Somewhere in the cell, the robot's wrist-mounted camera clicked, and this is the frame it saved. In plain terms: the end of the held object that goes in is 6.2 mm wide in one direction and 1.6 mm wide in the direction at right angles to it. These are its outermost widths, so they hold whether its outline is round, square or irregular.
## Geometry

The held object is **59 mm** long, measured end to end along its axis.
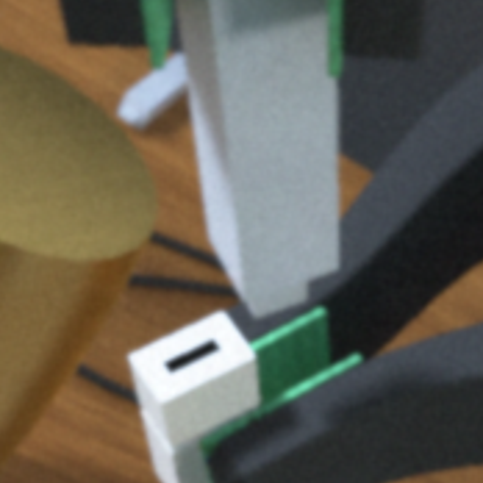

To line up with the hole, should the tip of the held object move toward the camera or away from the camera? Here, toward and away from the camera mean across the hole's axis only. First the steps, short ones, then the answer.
Tip at [278, 304], hole at [192, 356]
Gap along the axis ≈ 4.6 mm
Pushed straight in, it lands at [279, 332]
Its miss has a component of 14.9 px away from the camera
Scale that way ≈ 7.24 px/mm
Offset = 14.9 / 7.24 = 2.1 mm
=> Toward

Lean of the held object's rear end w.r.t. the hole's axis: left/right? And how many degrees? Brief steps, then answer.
Tip at [278, 304]
30 mm back along its center line: [259, 65]
If it were straight, that would be at [262, 65]
The difference has a component of 3.6 px left
At about 11.59 px/mm, that's 3.6 / 11.59 = 0.3 mm
Its rear end leans asin(0.3 / 30) = 1° that way, so its tip points right
=> Left, 1°

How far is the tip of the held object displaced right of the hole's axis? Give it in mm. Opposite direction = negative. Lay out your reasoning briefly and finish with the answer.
Tip at [278, 304], hole at [192, 356]
Gap along the axis ≈ 4.6 mm
Pushed straight in, it lands at [279, 332]
Its miss has a component of 89.8 px right
Scale that way ≈ 9.04 px/mm
Offset = 89.8 / 9.04 = 9.9 mm
=> 9.9

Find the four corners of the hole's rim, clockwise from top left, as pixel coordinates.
[161, 362], [213, 337], [222, 349], [170, 375]

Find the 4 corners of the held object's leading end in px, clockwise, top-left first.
[248, 308], [301, 289], [307, 300], [254, 319]

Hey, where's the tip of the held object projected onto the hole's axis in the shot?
[187, 328]
